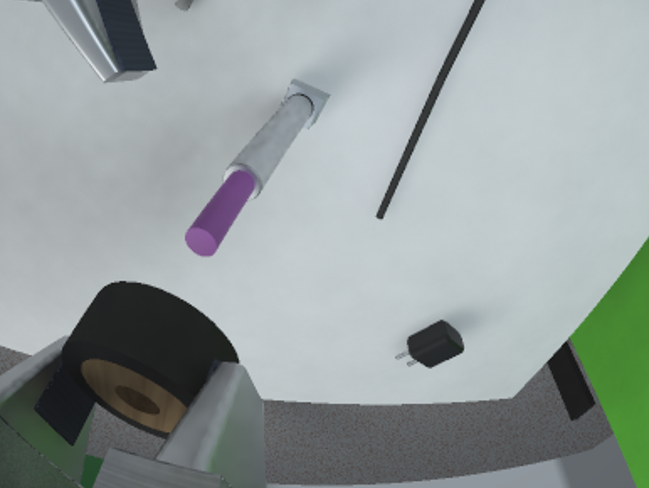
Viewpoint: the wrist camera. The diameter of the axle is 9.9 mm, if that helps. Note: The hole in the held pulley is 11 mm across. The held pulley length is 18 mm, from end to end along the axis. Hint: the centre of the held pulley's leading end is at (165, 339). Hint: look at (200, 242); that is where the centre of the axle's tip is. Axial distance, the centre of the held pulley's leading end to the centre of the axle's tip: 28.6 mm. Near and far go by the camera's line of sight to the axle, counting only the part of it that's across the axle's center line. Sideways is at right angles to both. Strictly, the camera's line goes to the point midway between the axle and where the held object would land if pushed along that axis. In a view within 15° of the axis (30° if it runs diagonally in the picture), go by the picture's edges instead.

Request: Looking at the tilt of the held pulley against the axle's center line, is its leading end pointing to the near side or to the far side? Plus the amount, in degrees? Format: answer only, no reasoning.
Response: Near side, 0.7°
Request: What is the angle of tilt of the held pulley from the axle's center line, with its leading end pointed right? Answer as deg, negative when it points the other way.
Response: -1.1
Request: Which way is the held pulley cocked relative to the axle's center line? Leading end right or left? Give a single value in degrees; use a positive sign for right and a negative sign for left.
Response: -1.1
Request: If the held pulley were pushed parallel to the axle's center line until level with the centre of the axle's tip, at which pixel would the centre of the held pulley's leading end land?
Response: (207, 263)
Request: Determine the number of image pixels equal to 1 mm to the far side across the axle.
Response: 2.5
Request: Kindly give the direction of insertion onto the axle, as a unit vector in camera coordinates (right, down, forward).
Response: [0.01, -0.53, 0.85]
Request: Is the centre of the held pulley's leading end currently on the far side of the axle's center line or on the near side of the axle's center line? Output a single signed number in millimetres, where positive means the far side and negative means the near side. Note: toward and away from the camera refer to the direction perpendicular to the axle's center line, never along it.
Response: 5.7
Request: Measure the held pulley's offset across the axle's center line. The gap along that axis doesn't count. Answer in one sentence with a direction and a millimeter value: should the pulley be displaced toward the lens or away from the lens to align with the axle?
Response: It should be displaced 5.7 mm toward the lens.
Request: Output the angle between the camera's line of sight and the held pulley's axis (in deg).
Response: 60.7°
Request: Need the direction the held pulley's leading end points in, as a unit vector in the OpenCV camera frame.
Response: [0.01, -0.55, 0.83]
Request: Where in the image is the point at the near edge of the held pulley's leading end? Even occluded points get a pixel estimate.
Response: (189, 300)
